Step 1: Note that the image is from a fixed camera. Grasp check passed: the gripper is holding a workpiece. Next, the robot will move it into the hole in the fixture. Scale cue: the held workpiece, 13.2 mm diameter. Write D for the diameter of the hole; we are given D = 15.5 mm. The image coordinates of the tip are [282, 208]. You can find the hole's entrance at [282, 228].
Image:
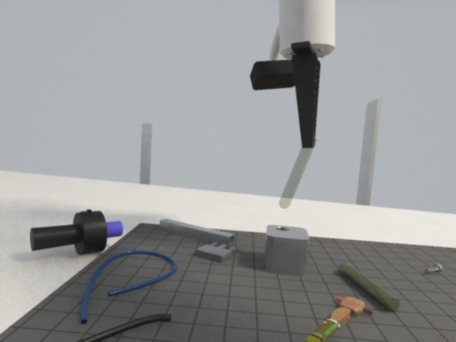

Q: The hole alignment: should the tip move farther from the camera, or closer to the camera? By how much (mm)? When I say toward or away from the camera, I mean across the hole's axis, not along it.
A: Can't tell exactly from this view: probably between 8.0 mm closer and 11.0 mm farther. A closer look or another angle would help.
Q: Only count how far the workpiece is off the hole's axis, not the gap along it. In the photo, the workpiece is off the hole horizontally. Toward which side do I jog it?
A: The right side
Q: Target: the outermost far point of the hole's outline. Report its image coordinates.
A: [282, 227]
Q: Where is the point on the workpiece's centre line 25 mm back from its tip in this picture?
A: [290, 188]
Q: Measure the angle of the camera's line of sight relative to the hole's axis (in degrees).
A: 75
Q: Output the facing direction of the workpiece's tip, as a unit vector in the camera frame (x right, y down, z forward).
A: [-0.36, 0.93, 0.11]
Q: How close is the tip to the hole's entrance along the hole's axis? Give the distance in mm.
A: 24.0 mm
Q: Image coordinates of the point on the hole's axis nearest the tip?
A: [284, 208]
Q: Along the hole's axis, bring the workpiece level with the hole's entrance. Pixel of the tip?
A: [280, 227]
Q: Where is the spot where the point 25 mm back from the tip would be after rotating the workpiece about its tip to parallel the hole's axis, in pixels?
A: [284, 187]
